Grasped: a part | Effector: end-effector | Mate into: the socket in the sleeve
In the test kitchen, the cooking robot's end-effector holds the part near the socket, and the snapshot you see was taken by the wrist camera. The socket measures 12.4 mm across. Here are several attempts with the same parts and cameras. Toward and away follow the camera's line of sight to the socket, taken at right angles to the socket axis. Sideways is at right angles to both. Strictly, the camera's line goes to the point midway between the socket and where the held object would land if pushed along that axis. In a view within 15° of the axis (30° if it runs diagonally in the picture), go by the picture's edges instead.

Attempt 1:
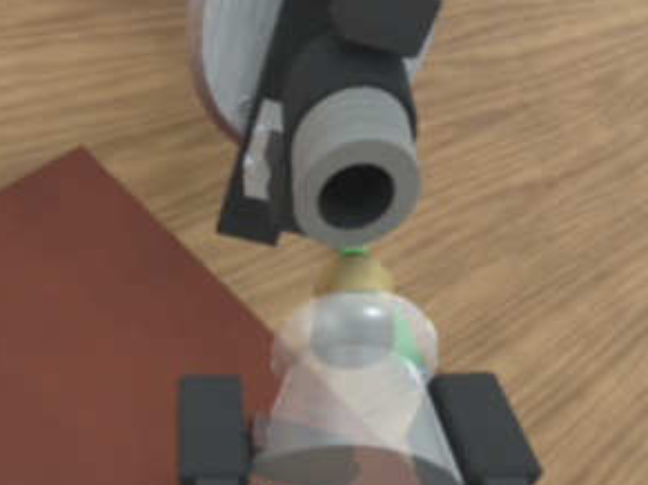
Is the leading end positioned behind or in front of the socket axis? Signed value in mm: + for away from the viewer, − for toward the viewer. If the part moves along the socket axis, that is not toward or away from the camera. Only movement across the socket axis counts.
4
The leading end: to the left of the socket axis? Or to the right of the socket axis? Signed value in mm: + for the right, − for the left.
-2
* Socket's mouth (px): (355, 198)
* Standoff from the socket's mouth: 12 mm

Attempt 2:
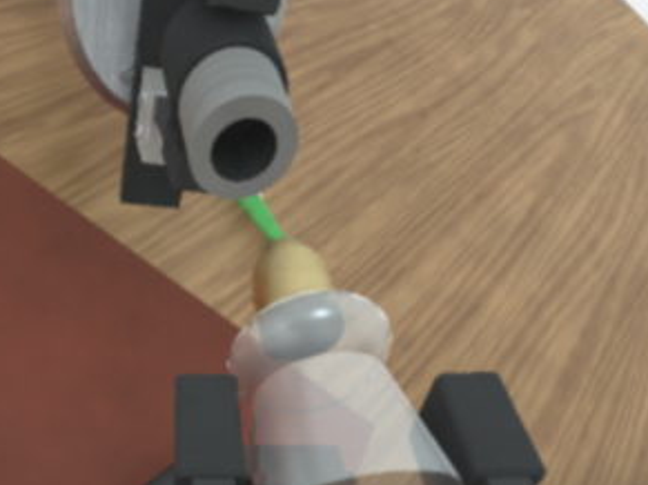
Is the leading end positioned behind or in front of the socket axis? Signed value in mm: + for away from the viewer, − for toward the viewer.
-1
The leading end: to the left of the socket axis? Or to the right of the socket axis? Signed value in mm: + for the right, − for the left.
1
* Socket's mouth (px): (243, 151)
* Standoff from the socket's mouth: 28 mm

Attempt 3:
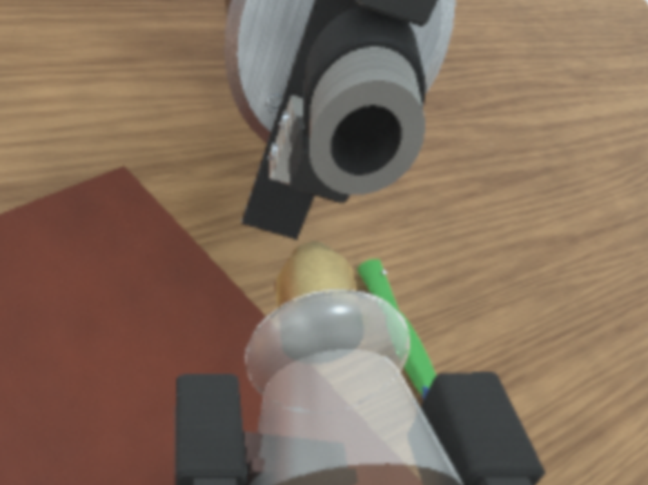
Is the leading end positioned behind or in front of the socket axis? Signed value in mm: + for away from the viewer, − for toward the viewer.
2
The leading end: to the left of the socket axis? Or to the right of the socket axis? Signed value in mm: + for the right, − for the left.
-9
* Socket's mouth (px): (365, 141)
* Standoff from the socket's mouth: 30 mm

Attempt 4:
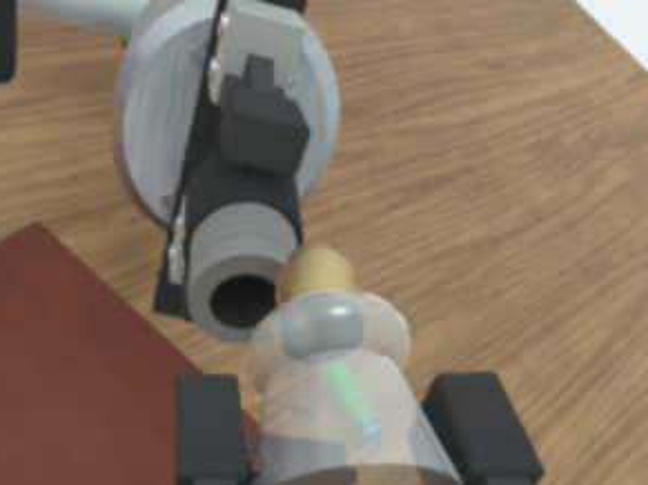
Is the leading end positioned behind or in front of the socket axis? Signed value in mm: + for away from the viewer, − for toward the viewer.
-9
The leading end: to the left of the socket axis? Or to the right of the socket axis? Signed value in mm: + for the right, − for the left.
11
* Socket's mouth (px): (244, 302)
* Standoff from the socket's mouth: 1 mm

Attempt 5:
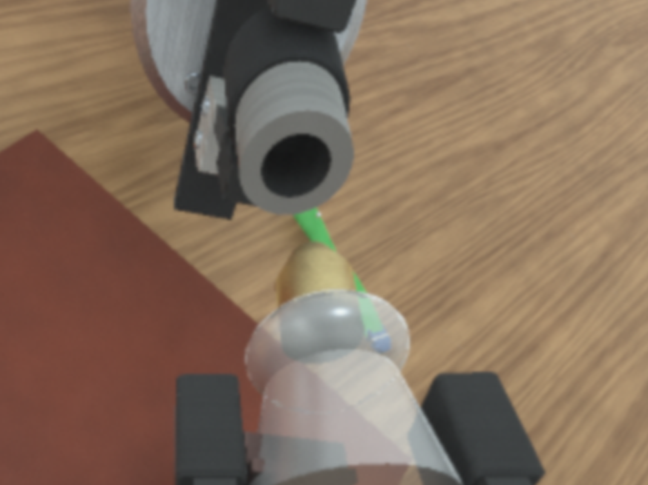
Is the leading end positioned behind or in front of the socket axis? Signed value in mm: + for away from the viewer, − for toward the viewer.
0
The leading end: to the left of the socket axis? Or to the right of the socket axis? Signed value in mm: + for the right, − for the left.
0
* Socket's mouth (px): (295, 167)
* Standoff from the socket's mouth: 23 mm

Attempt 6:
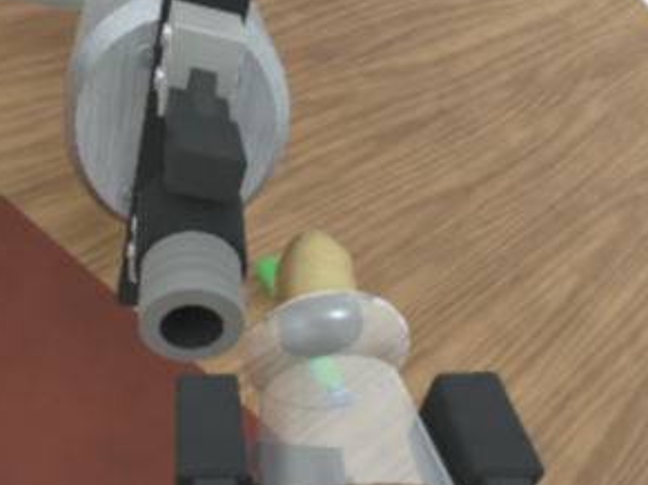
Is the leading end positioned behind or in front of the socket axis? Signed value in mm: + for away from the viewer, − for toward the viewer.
-18
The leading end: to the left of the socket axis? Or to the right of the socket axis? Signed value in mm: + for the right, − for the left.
21
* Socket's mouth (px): (191, 328)
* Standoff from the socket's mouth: 2 mm

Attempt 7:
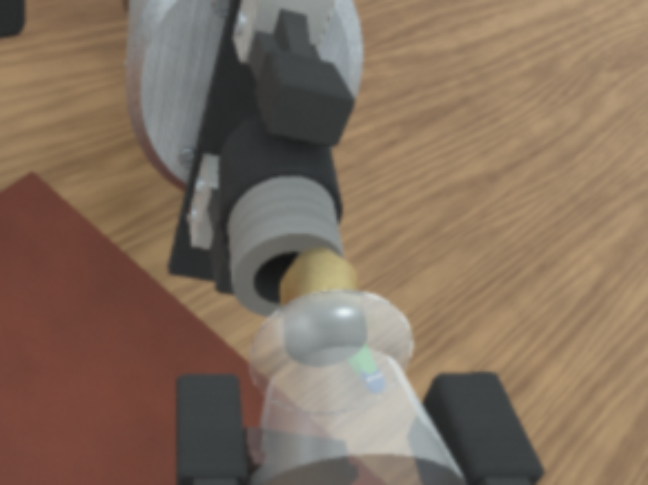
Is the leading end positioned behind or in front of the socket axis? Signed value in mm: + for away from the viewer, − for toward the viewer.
-8
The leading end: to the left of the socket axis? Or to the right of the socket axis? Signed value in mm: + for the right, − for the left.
5
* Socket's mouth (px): (288, 279)
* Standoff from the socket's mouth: 6 mm

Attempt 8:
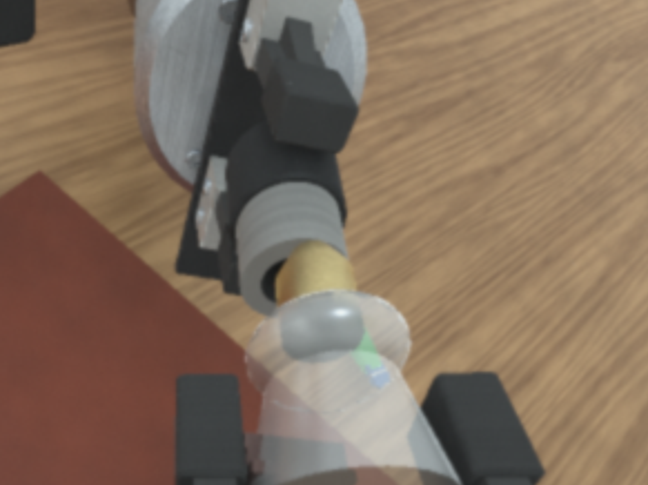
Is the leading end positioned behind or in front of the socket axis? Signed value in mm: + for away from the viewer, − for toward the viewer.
-13
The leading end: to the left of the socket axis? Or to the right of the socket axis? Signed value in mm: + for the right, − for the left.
3
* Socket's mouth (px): (294, 281)
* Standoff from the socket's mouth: 8 mm
